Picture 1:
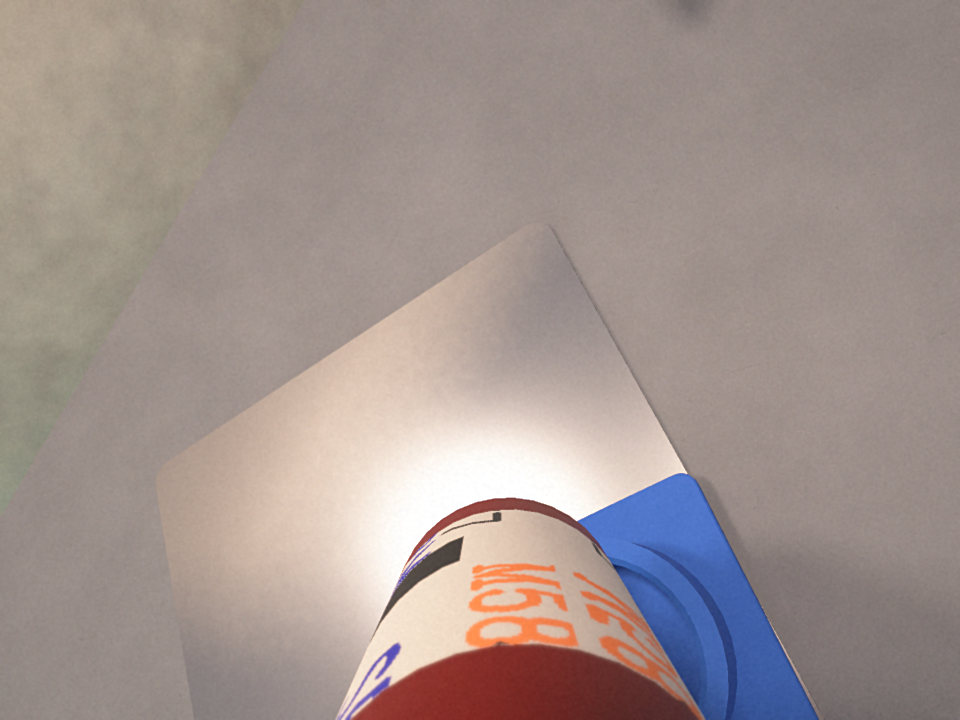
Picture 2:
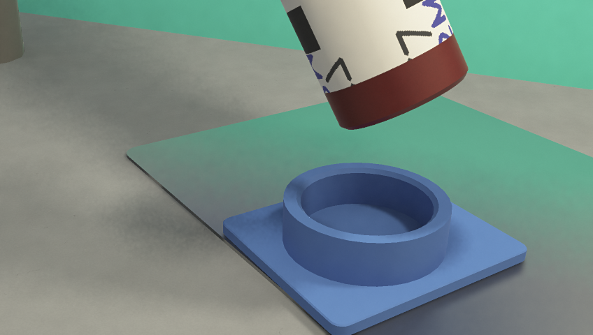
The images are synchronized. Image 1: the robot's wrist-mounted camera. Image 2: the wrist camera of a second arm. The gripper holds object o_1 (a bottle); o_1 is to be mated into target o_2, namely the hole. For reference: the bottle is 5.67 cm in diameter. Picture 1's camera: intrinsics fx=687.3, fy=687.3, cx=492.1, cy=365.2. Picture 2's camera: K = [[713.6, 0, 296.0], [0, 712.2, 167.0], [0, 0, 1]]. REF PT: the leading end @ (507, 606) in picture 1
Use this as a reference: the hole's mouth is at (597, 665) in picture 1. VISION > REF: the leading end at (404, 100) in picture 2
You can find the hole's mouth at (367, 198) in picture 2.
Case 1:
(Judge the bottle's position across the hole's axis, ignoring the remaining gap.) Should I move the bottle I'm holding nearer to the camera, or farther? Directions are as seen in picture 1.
I should move it nearer.

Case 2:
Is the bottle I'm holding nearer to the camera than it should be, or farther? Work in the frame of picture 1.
It's farther than it should be.

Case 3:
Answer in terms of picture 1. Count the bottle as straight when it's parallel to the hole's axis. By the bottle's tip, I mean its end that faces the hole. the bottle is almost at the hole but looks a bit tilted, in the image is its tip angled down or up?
its tip is angled up.

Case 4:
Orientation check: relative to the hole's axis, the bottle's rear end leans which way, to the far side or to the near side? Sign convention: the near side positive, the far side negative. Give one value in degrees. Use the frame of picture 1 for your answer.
21

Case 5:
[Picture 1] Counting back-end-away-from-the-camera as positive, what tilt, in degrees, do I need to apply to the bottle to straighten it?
21 degrees

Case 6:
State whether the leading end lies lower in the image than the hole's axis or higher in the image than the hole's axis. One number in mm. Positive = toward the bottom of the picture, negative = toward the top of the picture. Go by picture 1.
-19.1

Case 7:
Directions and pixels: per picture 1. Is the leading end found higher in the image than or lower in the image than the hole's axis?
higher
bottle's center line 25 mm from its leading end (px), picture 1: (510, 646)
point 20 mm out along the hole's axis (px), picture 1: (577, 671)
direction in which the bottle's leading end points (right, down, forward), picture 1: [0.00, 0.00, 1.00]
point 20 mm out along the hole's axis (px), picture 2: (370, 159)
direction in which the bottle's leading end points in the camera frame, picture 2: [0.43, 0.88, 0.18]
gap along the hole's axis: 54.9 mm
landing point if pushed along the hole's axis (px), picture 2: (392, 216)
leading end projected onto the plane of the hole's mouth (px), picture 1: (576, 603)
